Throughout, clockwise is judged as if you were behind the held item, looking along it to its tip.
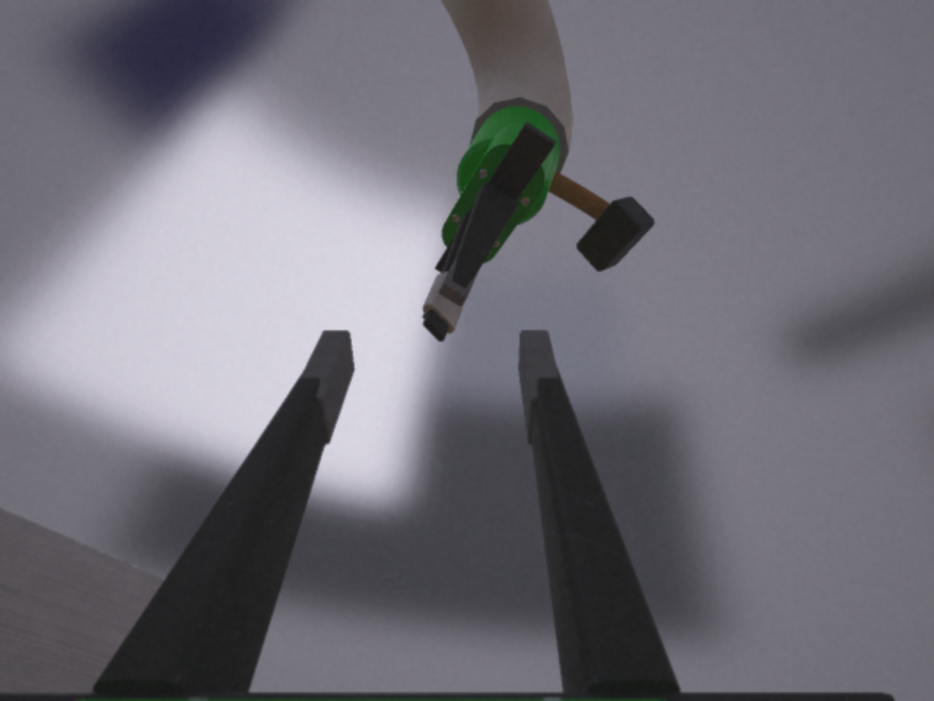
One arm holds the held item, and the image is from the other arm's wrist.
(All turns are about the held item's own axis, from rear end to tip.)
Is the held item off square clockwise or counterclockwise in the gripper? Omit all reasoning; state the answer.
counterclockwise

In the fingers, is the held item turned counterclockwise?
yes
